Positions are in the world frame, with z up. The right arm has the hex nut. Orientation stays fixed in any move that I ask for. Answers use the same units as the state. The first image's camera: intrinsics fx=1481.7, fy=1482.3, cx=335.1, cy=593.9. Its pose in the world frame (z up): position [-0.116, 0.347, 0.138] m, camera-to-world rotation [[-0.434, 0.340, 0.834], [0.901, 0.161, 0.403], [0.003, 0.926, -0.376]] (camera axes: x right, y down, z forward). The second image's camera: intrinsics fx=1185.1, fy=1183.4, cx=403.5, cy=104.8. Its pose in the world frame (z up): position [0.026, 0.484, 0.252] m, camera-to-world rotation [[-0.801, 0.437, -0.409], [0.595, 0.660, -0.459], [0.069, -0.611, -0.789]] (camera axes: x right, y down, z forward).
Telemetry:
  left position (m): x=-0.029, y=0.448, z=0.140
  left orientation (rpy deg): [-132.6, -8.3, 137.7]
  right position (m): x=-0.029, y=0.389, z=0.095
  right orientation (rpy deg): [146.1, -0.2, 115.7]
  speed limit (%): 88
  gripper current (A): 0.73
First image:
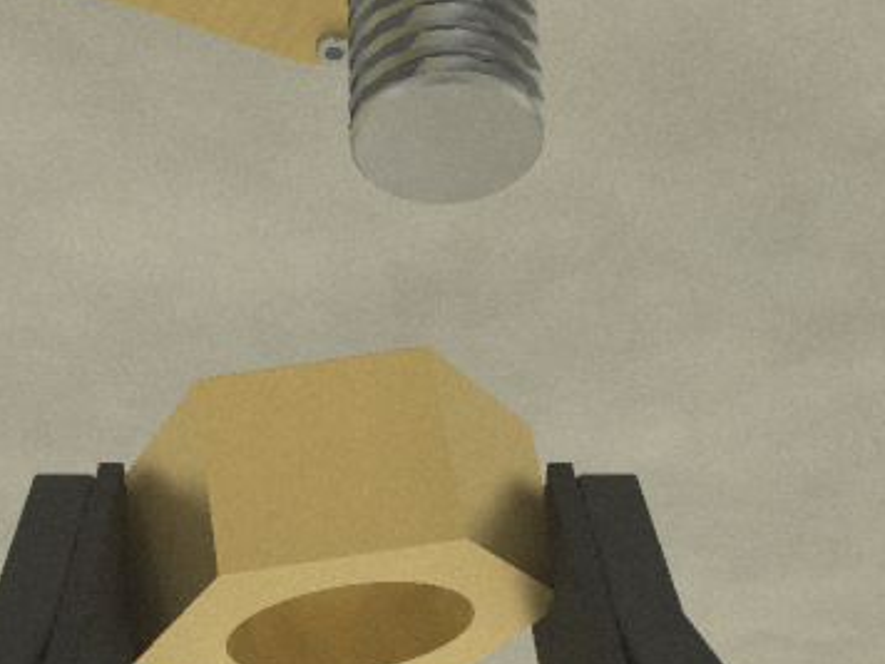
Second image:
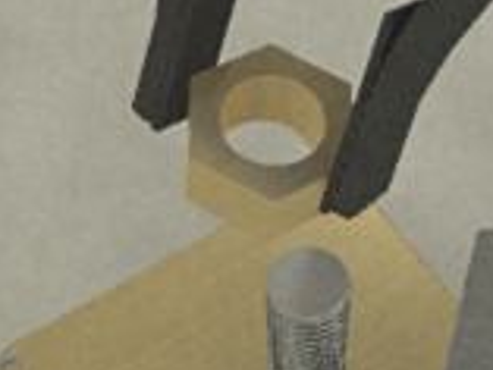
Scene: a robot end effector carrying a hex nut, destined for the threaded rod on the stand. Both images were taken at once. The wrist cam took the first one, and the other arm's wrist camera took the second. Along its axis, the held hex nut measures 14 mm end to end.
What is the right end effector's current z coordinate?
0.095

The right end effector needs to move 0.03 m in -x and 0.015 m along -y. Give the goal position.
x=-0.059, y=0.374, z=0.095

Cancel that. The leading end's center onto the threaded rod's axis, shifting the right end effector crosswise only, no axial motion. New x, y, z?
x=-0.031, y=0.399, z=0.095
